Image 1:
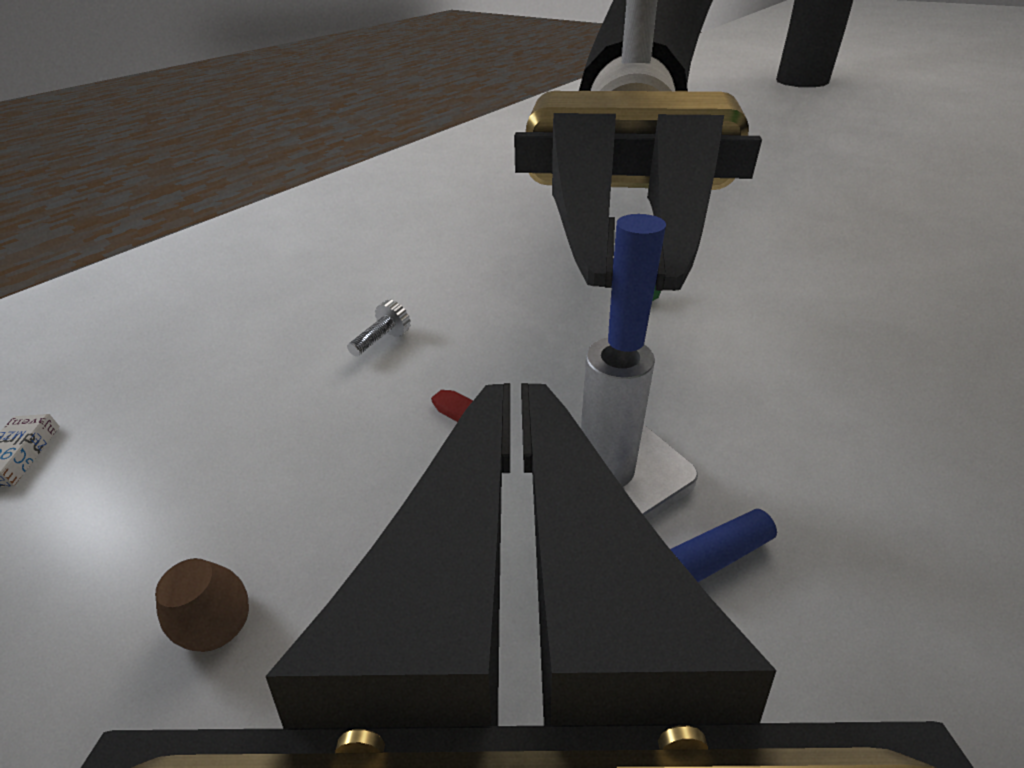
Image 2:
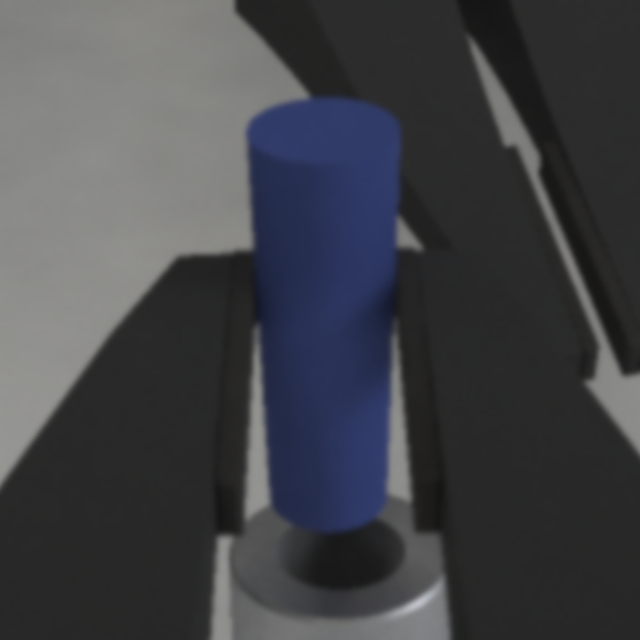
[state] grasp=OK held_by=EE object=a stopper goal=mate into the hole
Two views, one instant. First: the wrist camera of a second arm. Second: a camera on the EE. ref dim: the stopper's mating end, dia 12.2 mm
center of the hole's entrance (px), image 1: (620, 356)
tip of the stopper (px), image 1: (626, 340)
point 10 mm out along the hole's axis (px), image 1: (623, 330)
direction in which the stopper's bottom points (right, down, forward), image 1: [0.03, 0.77, 0.63]
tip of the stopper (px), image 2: (328, 494)
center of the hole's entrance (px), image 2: (340, 549)
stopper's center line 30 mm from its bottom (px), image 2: (324, 213)
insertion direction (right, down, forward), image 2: [0.02, 0.89, 0.45]
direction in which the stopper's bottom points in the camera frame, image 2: [0.02, 0.87, 0.49]
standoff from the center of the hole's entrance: 6 mm
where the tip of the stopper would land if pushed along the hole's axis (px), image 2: (329, 548)
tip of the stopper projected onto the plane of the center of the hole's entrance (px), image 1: (623, 356)
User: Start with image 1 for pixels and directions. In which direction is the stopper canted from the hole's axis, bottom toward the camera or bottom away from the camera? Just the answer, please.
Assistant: toward
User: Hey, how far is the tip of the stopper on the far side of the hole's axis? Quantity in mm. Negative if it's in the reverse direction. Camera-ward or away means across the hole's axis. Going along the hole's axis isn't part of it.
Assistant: 0
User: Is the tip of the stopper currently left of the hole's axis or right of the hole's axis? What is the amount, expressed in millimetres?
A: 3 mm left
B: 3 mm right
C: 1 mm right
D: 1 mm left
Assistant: C
